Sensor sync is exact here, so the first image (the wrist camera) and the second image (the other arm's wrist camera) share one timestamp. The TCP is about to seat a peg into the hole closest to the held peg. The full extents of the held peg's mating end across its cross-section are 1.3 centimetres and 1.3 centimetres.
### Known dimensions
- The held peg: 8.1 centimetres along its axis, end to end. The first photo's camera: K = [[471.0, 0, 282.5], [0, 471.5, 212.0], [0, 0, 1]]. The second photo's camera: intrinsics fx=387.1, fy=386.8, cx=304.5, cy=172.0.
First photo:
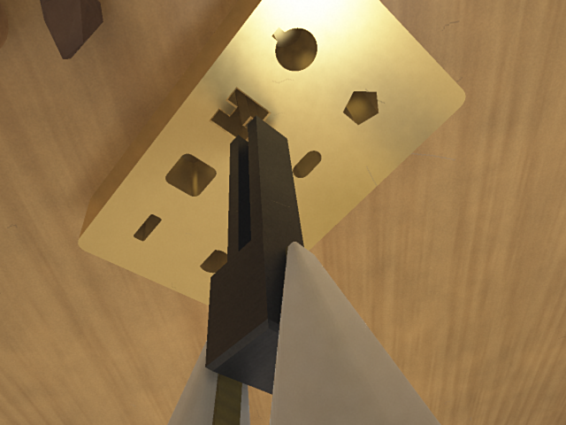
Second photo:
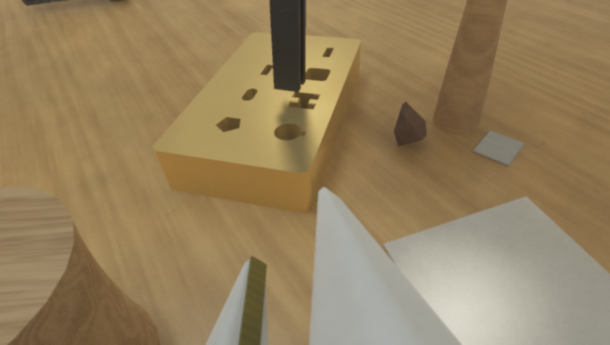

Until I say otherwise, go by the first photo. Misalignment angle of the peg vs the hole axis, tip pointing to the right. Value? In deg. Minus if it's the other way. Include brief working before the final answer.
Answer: Tip at (258, 141)
50 mm back along its center line: (265, 250)
If it were straight, that would be at (284, 240)
The difference has a component of 20.9 px to the left
At about 4.23 px/mm, that's 20.9 / 4.23 = 4.9 mm
Its back end leans asin(4.9 / 50) = 6° that way, so its tip points to the right
So: 6

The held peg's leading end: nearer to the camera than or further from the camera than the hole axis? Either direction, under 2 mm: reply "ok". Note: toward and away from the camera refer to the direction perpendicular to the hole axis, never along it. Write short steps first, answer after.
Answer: The first photo: tip at (258, 141), hole at (240, 117)
The second photo: tip at (290, 85), hole at (303, 100)
Let g be the gap along the axis, d the offset away from the first photo's camera, and s the offset to the right in the first photo
s ≈ 4.0 mm
In the first photo it looks 8.5 mm out along the axis: 0.43 g + 0.9 d - 0.03 s = 8.5
In the second photo it looks 8.0 mm out along the axis: 0.84 g + 0.45 d - 0.29 s = 8.0
Solving: g = 7.8 mm, d = 5.9 mm
So: Further

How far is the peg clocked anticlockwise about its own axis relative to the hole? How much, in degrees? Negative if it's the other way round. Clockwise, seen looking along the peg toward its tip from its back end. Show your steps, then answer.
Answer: Across its tip, its midline runs from (242, 129) to (274, 151)
Matched to the hole, that would run from (242, 129) to (274, 151)
So it's rolled about 0°
So: 0

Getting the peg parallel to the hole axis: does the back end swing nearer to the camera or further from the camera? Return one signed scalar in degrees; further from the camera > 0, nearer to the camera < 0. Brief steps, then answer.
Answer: Tip at (258, 141)
50 mm back along its center line: (265, 250)
If it were straight, that would be at (284, 240)
The difference has a component of 6.4 px further from the camera
At about 3.18 px/mm, that's 6.4 / 3.18 = 2.0 mm
Its back end leans asin(2.0 / 50) = 2° that way, so its tip points nearer to the camera
So: -2
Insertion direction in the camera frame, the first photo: [-0.16, -0.59, 0.79]
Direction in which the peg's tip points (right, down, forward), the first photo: [-0.07, -0.64, 0.77]
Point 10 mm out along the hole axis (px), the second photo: (302, 83)
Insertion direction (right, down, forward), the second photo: [0.06, 0.73, 0.68]
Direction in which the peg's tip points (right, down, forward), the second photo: [0.00, 0.79, 0.62]
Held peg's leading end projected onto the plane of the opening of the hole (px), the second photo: (291, 98)
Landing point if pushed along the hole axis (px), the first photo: (255, 129)
